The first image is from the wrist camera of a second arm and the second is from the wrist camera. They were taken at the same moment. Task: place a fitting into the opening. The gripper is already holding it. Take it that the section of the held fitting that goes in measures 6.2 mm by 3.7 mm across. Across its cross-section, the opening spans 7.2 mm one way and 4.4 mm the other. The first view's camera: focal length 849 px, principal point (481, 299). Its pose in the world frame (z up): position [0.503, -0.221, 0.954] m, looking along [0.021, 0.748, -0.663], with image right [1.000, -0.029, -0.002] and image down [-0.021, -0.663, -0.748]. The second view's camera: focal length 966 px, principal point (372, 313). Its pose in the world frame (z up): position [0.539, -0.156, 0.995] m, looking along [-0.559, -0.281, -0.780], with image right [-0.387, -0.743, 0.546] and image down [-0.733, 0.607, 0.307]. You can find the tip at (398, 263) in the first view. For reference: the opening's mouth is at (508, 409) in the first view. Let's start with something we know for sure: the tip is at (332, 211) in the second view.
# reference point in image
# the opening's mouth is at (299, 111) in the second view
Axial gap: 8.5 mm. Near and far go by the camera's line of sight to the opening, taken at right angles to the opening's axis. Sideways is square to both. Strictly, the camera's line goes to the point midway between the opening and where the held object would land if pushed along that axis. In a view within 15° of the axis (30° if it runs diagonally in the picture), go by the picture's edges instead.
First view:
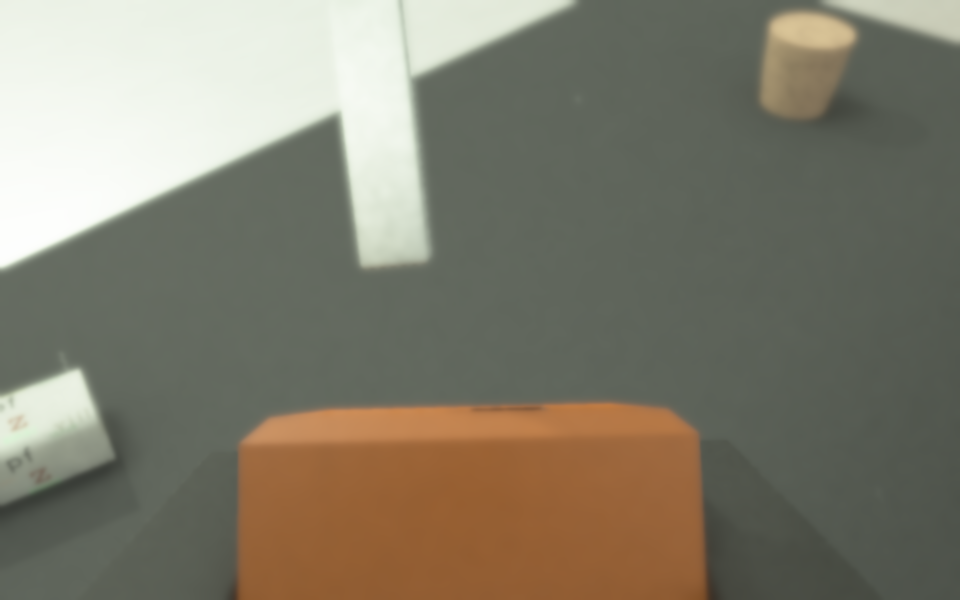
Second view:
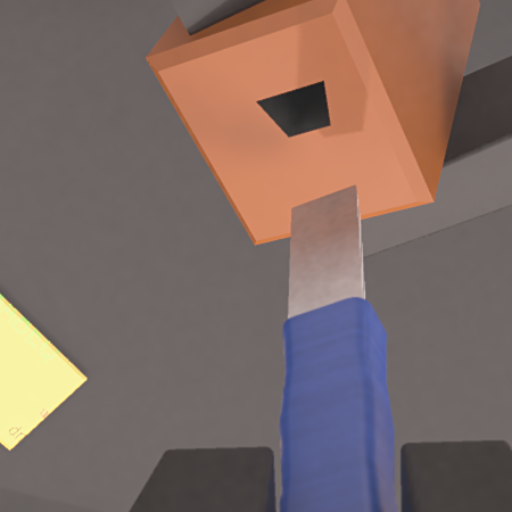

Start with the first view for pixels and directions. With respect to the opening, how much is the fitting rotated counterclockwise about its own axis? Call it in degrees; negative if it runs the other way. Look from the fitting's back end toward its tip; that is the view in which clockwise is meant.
-1
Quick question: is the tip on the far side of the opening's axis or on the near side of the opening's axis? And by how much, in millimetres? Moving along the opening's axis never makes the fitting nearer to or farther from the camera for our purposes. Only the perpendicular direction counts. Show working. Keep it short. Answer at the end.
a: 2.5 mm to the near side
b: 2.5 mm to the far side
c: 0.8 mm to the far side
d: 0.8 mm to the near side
The first view: tip at (398, 263), opening at (508, 409)
The second view: tip at (332, 211), opening at (299, 111)
Let g be the gap along the axis, d the offset away from the first view's camera, and s the offset to the right in the first view
s ≈ -6.2 mm
In the first view it looks 8.4 mm out along the axis: 1.0 g + 0.02 d = 8.4
In the second view it looks 6.3 mm across the axis (right is positive): -0.66 d - 0.75 s = 6.3
Solving: g = 8.5 mm, d = -2.5 mm
So: a
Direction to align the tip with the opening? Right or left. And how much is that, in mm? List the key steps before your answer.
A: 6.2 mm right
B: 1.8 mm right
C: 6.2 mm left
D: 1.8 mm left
Tip at (398, 263), opening at (508, 409)
Gap along the axis ≈ 8.5 mm
Pushed straight in, it lands at (400, 413)
Its miss has a component of 108.6 px left
Scale that way ≈ 17.38 px/mm
Offset = 108.6 / 17.38 = 6.2 mm
So: A
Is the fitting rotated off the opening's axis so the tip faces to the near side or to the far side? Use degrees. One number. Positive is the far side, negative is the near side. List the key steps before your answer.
If it were straight, the fitting would be seen about 99° from end-on
It's seen about 87° from end-on
Its back end leans 99 - 87 = 12° to the near side, so its tip points to the far side
So: 12
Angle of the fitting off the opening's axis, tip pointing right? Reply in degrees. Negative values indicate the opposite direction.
5
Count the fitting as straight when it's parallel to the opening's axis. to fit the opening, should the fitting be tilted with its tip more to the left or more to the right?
left
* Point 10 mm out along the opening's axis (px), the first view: (504, 242)
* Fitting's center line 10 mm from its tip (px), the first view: (376, 85)
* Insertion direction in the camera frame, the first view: [0.02, 0.99, -0.11]
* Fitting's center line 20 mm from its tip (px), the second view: (335, 370)
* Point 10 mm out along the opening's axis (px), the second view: (272, 170)
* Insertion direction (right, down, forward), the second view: [0.18, -0.66, 0.73]
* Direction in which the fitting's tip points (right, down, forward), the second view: [-0.04, -0.67, 0.74]
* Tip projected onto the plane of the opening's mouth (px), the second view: (350, 159)
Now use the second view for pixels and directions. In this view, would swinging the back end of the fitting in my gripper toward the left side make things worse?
No
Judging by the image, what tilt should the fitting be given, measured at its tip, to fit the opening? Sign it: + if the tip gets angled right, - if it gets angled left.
12°
